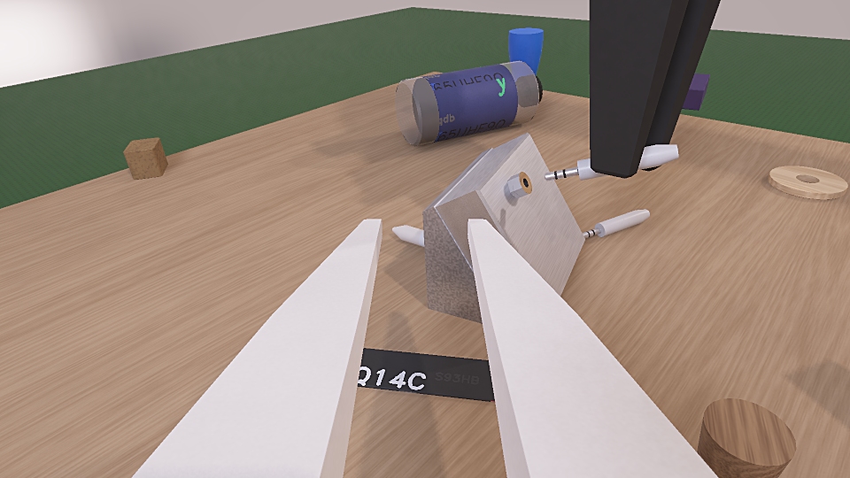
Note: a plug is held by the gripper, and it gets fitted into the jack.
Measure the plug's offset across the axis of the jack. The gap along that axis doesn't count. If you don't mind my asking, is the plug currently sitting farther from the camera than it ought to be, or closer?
closer

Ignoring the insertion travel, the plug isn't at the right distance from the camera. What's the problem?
It's too close to the camera.

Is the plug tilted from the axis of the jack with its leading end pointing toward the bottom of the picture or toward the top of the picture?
up

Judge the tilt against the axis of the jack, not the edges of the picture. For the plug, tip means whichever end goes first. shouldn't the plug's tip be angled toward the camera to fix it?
no

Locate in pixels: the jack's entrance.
(525, 182)

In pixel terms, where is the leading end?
(545, 177)

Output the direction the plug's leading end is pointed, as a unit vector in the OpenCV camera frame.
[-0.91, 0.15, 0.39]

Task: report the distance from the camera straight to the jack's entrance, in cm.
22.9 cm

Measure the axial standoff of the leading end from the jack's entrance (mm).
10.0

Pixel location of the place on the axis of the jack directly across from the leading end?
(545, 174)

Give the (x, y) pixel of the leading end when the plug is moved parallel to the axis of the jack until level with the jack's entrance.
(524, 185)
